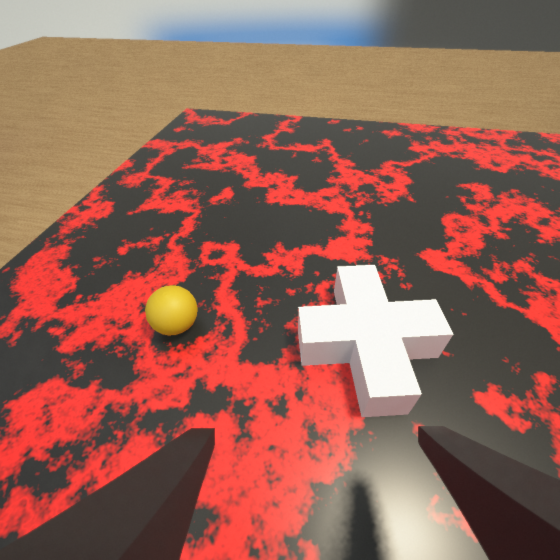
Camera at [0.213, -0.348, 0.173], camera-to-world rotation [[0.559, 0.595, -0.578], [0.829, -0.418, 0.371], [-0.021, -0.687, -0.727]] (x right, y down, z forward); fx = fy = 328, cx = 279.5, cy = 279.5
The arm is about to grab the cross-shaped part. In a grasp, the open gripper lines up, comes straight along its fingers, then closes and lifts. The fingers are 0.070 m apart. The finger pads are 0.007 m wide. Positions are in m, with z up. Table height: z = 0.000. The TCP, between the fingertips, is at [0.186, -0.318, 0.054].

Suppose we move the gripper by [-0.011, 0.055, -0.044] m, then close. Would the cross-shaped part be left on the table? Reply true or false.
false

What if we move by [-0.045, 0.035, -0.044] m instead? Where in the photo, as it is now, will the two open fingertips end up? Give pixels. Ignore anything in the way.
[247, 356] and [372, 354]

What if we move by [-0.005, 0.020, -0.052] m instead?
[263, 438] and [405, 437]
